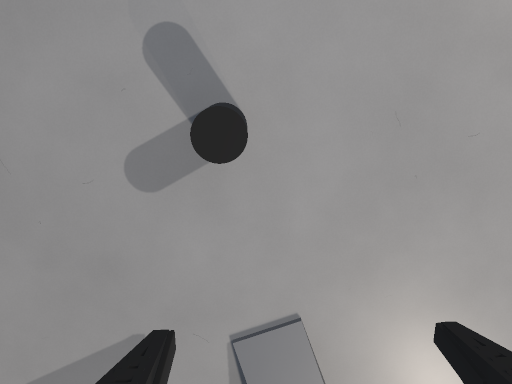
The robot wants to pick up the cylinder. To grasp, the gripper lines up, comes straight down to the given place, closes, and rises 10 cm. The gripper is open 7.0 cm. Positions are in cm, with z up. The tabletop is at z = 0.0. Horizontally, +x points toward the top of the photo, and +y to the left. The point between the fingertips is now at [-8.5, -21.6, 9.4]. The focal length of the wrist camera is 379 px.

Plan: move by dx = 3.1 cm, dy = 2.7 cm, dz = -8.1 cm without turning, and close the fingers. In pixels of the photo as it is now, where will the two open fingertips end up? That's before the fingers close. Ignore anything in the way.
[142, 164] and [298, 161]

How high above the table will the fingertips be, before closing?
1.4 cm

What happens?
A finger catches its edge, and pushes it aside.

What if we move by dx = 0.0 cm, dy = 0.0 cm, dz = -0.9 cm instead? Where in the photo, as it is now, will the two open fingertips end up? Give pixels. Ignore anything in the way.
[181, 319] and [419, 312]

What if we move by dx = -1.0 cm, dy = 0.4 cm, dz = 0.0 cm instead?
[164, 370] and [416, 362]

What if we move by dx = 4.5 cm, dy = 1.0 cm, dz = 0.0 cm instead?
[123, 177] and [417, 172]

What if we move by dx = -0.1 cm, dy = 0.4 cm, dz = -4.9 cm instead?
[187, 260] and [364, 255]

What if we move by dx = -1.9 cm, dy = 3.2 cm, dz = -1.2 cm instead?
[80, 366] and [305, 360]
